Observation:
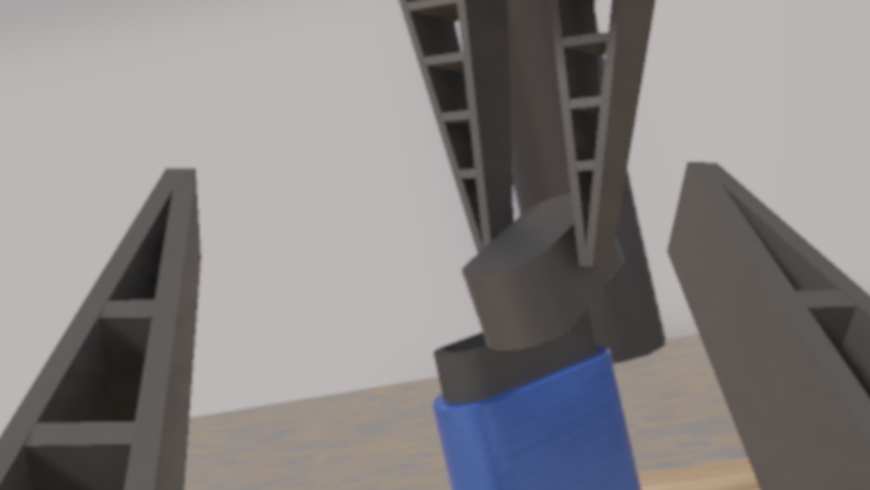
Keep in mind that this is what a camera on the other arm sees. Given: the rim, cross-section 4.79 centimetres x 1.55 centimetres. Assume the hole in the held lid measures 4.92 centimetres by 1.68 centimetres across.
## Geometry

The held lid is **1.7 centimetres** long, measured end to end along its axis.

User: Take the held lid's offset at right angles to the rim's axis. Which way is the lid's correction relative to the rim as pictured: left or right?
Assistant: Left
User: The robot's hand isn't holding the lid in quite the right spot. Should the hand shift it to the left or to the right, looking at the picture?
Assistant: It should shift it to the left.
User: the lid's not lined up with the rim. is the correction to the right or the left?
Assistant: to the left
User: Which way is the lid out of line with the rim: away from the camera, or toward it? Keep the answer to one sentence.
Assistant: It is out of line toward the camera.
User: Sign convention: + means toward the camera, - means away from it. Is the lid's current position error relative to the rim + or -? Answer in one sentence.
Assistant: The error is +.
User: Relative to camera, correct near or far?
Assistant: Far
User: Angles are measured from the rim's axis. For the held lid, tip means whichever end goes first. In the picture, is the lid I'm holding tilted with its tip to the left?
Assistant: No
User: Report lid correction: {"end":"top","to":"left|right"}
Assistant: {"end":"top","to":"right"}
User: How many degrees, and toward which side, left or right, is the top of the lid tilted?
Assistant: 6 degrees, left
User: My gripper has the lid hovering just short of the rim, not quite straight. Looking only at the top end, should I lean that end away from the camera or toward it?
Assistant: Away from the camera.
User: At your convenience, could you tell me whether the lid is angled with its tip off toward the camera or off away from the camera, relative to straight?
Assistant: Away
